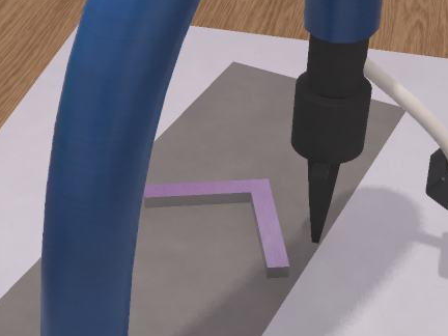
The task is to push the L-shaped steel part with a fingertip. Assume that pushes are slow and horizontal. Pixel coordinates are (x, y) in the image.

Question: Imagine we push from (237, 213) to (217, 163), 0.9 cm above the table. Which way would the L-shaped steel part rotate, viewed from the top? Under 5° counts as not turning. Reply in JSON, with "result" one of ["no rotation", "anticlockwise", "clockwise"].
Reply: {"result": "no rotation"}
